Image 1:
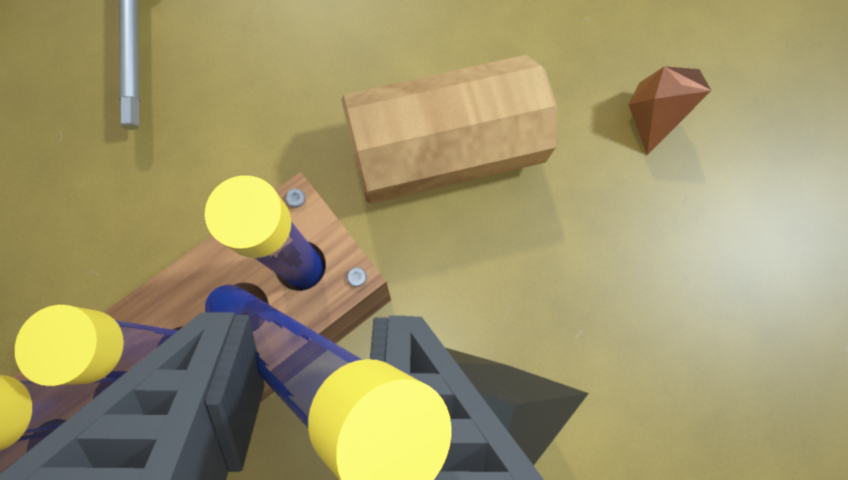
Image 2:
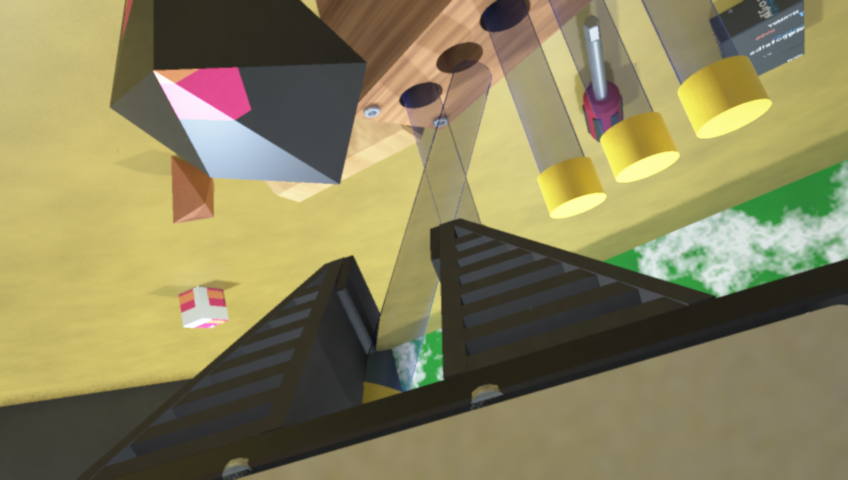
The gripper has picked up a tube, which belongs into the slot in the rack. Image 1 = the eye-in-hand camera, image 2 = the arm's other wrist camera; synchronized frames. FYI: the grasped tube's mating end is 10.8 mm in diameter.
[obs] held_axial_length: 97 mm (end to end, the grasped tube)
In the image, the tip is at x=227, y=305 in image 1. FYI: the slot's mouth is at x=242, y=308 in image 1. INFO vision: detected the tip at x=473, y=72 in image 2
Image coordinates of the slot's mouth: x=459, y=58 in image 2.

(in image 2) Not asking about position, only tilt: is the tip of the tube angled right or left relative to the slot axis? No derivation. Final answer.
Right

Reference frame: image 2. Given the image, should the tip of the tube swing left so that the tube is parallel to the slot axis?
Yes

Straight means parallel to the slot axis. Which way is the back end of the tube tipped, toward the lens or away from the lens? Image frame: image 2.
Toward the lens

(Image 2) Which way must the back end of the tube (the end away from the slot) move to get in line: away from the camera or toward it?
Away from the camera
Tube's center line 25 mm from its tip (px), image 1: x=248, y=322
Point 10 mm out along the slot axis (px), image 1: x=231, y=304
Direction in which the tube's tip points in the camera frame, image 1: [-0.48, -0.04, 0.87]
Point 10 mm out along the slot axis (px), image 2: x=470, y=88
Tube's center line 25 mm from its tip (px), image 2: x=452, y=147
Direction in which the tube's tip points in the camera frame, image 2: [0.25, -0.88, 0.40]
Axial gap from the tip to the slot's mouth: 0.56 cm
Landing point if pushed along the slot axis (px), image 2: x=467, y=55
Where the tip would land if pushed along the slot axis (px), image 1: x=233, y=307

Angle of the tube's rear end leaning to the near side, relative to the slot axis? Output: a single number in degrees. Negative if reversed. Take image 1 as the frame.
+30.6

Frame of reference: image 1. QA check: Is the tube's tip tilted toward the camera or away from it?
The tip is tilted 30.6° away from the camera.
